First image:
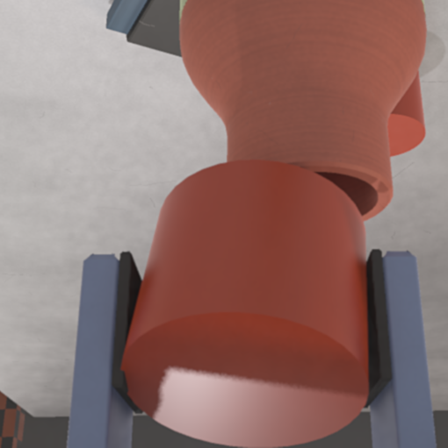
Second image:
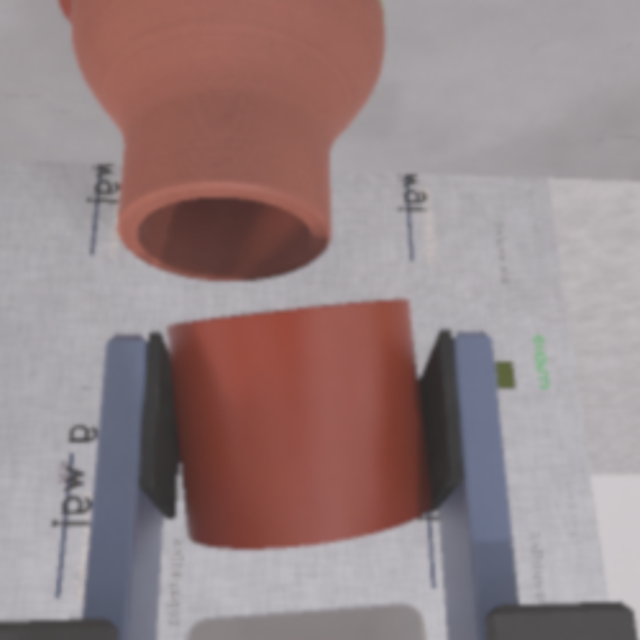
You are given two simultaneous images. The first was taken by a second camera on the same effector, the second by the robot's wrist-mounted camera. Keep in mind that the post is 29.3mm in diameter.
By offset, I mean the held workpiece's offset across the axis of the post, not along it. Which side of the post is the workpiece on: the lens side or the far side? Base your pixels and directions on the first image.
the lens side

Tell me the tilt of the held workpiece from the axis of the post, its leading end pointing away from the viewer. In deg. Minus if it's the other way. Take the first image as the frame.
21

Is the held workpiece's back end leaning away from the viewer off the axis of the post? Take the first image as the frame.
No

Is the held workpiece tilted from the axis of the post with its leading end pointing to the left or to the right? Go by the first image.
Right

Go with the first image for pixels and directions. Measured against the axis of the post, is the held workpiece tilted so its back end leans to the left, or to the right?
Left
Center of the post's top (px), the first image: (310, 202)
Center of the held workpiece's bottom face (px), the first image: (262, 236)
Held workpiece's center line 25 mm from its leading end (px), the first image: (247, 366)
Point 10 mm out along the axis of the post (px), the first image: (312, 255)
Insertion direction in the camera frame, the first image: [-0.03, -0.91, 0.40]
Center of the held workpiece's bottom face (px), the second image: (289, 312)
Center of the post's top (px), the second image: (226, 240)
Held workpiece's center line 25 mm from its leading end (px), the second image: (308, 491)
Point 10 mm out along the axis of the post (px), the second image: (223, 307)
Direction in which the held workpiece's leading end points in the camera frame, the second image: [-0.11, -0.99, 0.05]
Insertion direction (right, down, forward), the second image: [-0.03, -0.91, 0.41]
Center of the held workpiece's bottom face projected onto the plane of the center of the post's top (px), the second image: (289, 257)
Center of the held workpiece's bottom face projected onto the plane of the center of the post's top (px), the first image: (261, 189)
